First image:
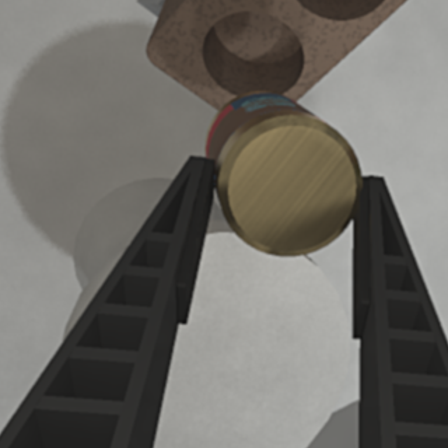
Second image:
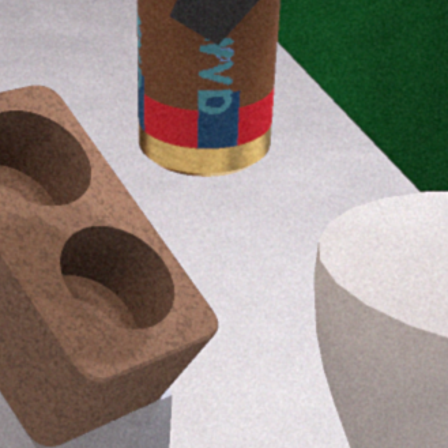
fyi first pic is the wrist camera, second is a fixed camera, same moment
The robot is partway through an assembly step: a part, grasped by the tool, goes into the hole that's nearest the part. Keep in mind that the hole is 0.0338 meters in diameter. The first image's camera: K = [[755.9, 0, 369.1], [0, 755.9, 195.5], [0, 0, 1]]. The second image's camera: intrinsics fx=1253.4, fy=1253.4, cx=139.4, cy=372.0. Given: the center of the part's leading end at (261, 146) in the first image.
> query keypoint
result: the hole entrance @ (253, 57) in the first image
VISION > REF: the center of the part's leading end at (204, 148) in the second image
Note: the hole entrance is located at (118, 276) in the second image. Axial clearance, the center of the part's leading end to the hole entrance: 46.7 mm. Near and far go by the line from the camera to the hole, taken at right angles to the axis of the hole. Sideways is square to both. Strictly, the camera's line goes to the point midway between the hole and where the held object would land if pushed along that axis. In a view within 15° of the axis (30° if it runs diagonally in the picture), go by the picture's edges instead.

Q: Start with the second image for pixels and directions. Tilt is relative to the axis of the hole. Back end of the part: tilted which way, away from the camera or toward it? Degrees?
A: Away from the camera, 7°
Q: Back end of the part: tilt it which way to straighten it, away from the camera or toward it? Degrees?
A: Toward the camera, 7°
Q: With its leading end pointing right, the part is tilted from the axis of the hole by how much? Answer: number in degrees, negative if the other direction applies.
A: 30
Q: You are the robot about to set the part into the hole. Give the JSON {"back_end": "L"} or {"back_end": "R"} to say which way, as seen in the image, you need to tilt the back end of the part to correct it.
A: {"back_end": "R"}
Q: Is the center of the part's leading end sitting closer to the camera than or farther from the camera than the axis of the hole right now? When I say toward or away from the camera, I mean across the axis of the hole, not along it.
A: farther
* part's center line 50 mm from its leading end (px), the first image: (289, 184)
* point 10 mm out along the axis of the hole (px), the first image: (250, 73)
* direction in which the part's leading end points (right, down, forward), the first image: [-0.26, -0.23, 0.94]
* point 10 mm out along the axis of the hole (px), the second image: (133, 254)
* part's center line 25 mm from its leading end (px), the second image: (206, 51)
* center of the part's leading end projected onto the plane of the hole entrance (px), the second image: (126, 259)
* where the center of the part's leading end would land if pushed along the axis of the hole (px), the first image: (274, 60)
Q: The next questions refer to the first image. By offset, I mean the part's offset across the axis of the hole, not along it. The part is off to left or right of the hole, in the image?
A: Right
